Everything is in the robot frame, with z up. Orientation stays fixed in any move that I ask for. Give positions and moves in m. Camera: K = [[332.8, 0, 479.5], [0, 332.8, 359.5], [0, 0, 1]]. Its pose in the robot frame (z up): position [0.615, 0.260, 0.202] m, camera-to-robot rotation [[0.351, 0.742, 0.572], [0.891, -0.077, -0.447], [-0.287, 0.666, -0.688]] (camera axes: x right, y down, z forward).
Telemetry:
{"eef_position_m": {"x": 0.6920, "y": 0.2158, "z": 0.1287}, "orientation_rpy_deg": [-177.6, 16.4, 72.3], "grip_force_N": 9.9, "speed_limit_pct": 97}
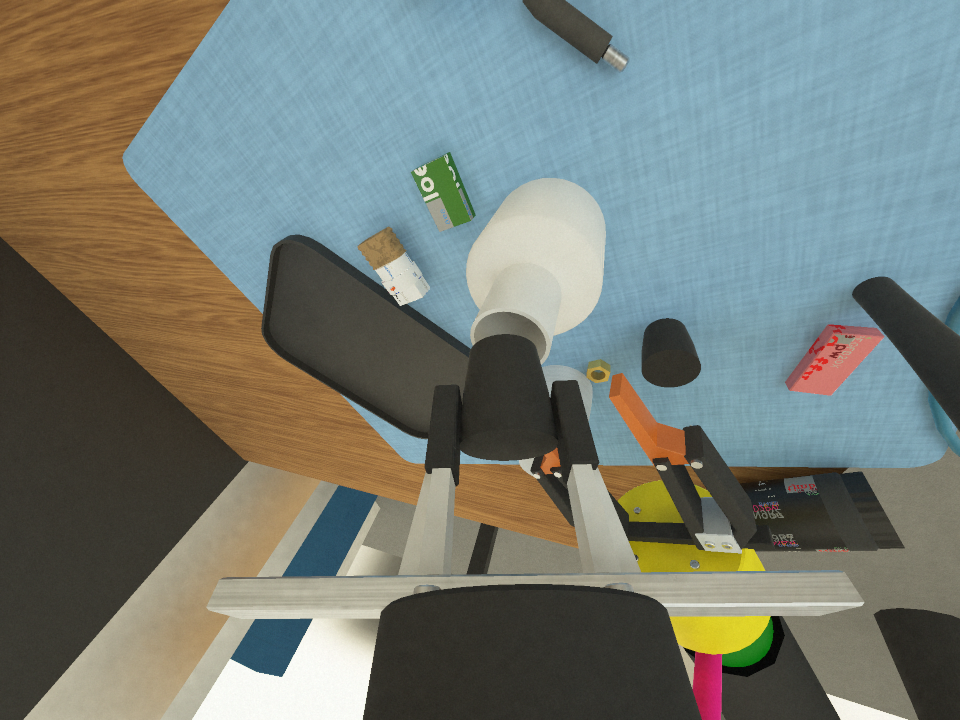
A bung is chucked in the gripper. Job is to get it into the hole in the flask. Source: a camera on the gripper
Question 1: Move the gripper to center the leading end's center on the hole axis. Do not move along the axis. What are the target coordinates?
{"x": 0.6954, "y": 0.2144, "z": 0.1287}
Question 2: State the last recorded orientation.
[-177.6, 16.4, 72.3]
